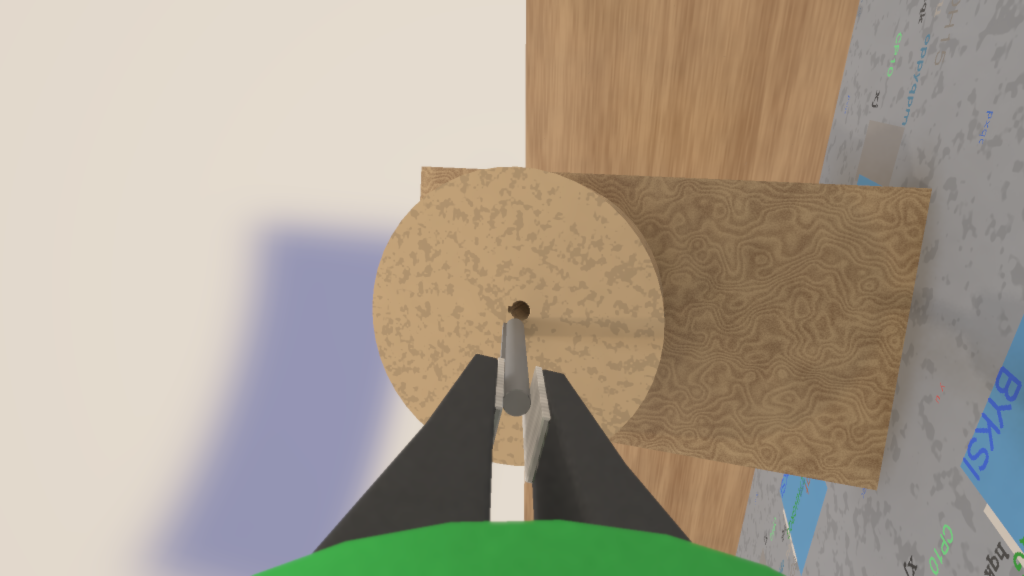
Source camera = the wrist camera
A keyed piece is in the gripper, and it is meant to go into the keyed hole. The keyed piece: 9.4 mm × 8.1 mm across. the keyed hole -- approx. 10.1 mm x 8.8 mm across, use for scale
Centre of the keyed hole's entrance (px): (520, 310)
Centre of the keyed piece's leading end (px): (514, 327)
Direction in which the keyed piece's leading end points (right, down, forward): [0.00, -0.18, 0.98]
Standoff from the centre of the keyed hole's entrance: 1 mm
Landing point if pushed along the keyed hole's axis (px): (515, 326)

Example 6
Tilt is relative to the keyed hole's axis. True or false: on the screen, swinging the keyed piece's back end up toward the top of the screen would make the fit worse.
False

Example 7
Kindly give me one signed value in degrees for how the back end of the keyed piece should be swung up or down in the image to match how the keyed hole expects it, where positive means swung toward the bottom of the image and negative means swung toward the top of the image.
-3°

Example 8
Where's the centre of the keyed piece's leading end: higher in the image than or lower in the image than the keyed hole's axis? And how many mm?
Lower, 7 mm

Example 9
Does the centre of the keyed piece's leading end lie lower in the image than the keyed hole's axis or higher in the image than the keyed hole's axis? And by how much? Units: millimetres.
Lower, 7 mm
